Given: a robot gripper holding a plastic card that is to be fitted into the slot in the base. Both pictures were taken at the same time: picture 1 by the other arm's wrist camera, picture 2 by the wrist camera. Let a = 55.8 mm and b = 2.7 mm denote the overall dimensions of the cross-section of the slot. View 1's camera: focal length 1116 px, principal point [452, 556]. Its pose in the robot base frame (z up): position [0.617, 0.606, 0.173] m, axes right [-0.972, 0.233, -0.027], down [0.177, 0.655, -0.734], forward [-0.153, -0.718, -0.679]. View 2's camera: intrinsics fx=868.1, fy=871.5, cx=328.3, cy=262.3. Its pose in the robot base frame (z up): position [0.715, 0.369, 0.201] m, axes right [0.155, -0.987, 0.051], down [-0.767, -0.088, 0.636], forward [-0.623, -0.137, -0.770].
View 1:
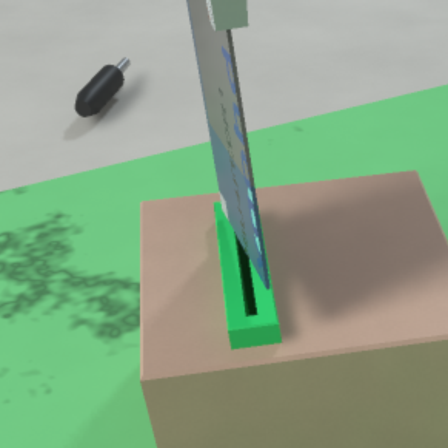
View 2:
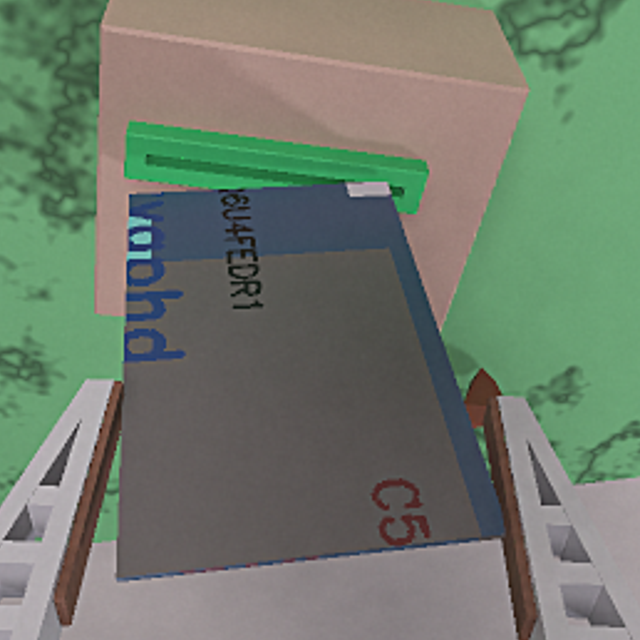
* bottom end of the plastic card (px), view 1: [244, 246]
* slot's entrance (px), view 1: [243, 256]
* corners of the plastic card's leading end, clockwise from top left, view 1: [223, 212], [226, 211], [269, 287], [265, 287]
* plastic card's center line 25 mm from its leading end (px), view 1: [226, 137]
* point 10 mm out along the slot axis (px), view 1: [236, 217]
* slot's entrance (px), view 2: [277, 176]
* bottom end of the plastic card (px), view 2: [260, 188]
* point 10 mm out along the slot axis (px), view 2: [278, 203]
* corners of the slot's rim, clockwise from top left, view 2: [145, 154], [405, 187], [402, 197], [145, 164]
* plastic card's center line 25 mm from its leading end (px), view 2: [273, 266]
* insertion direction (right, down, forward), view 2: [-0.05, -0.64, 0.77]
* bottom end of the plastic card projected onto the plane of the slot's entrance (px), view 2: [261, 177]
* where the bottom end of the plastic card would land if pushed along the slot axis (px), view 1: [247, 263]

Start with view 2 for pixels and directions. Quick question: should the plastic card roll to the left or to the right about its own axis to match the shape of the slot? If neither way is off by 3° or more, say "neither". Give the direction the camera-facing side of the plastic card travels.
right

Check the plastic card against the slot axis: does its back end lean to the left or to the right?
right

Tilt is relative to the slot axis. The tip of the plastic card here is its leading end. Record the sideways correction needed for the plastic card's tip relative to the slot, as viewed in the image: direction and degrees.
Right, 6°

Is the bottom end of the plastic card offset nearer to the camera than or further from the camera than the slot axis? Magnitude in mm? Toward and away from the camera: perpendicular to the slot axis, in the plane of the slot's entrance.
further, 0.2 mm

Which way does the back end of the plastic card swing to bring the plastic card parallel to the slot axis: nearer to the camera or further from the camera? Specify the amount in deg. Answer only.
nearer, 1°
